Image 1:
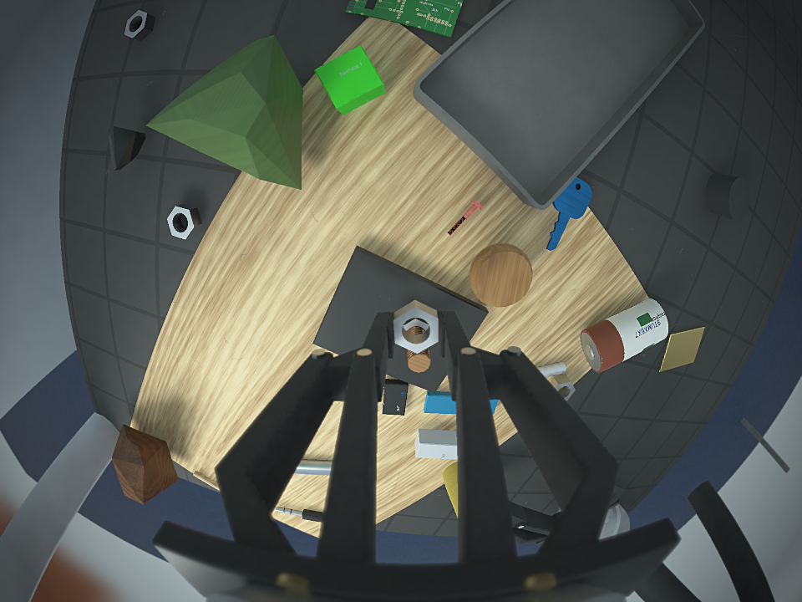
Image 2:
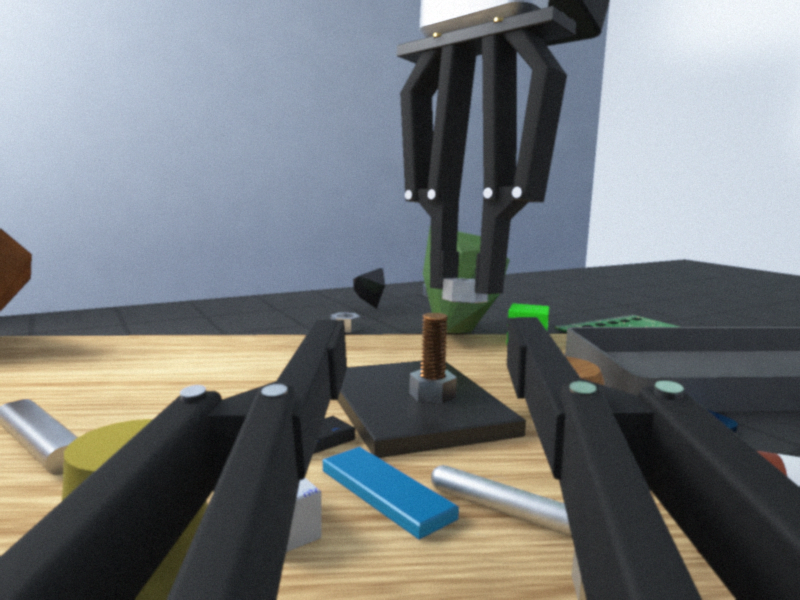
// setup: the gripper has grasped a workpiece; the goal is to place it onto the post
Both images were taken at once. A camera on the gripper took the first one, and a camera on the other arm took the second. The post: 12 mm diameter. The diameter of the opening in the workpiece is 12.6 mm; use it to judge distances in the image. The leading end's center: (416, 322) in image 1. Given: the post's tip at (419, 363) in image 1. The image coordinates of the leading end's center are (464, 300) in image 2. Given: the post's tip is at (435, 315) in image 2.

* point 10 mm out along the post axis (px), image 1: (420, 375)
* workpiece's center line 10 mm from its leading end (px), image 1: (416, 330)
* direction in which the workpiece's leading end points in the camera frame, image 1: [0.04, -0.31, 0.95]
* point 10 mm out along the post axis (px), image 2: (436, 294)
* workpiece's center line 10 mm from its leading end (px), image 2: (465, 280)
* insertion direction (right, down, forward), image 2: [-0.02, 0.98, 0.21]
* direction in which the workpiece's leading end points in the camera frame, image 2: [-0.04, 0.99, 0.11]
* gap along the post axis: 3 mm
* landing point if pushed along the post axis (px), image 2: (464, 306)
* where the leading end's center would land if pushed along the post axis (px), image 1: (415, 319)

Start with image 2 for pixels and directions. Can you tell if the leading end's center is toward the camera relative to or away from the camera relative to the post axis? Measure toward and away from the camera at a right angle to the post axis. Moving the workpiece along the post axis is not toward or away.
away

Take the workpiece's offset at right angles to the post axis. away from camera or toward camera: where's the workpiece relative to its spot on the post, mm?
away from camera, 21 mm

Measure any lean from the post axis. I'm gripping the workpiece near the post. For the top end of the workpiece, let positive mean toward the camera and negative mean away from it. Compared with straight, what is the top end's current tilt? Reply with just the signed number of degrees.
-6

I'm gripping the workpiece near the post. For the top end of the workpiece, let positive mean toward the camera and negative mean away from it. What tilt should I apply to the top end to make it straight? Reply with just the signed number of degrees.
6

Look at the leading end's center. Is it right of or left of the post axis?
right

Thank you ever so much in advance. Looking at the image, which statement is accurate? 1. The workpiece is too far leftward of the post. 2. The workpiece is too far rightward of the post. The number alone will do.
2
